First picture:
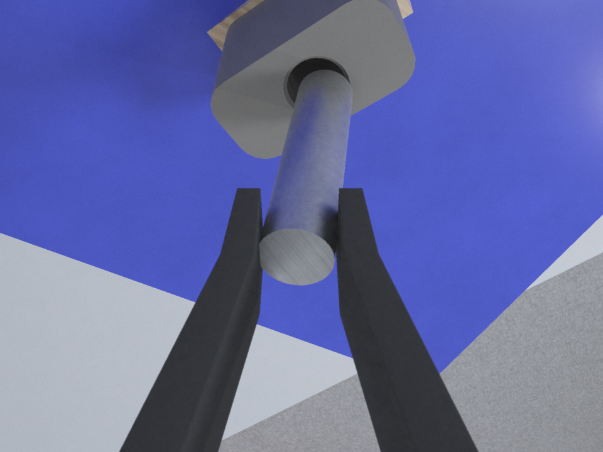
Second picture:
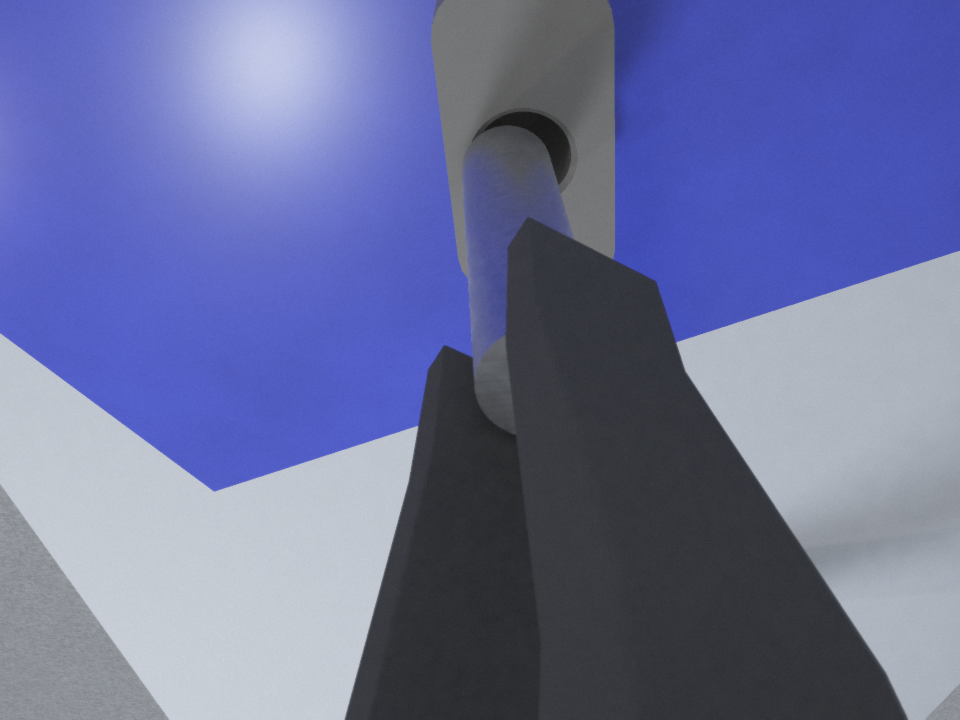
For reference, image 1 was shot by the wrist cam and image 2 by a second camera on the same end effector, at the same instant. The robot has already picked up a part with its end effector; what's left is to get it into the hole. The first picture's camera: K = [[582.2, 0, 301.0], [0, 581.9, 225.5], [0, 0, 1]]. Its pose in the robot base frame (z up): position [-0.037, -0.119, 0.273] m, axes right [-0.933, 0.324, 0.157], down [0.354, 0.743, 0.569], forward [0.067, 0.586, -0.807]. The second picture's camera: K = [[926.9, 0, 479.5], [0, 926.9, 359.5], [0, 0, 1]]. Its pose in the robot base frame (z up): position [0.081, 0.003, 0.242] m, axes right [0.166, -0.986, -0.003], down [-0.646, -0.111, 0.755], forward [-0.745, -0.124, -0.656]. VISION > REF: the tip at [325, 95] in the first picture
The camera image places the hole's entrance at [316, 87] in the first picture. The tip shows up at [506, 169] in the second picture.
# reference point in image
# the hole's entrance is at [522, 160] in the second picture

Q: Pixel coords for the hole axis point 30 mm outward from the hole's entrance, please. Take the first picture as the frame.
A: [318, 130]
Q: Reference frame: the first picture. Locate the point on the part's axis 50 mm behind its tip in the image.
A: [311, 172]
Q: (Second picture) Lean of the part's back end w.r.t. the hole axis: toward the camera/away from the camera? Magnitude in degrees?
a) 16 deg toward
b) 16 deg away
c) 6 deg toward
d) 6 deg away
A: c
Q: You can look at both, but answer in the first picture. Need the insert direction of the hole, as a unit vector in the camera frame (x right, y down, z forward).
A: [0.00, -0.66, 0.75]
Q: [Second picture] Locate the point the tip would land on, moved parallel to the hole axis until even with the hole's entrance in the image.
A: [506, 166]
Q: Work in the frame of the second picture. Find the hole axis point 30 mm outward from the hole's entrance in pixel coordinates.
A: [525, 226]
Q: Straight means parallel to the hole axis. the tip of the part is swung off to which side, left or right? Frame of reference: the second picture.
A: left
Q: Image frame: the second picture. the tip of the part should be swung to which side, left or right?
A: right
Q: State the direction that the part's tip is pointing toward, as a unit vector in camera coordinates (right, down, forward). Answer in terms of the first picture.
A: [0.12, -0.65, 0.75]
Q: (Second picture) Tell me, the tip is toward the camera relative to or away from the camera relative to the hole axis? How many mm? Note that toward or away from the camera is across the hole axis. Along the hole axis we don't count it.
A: Away, 1.6 mm
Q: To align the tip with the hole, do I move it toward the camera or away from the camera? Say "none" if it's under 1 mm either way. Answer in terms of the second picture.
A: Toward
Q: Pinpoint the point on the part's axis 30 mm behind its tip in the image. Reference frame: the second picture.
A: [515, 222]
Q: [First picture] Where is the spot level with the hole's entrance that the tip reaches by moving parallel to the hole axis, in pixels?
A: [325, 93]
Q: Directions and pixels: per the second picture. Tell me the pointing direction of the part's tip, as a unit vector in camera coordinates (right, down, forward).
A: [-0.04, -0.53, 0.85]
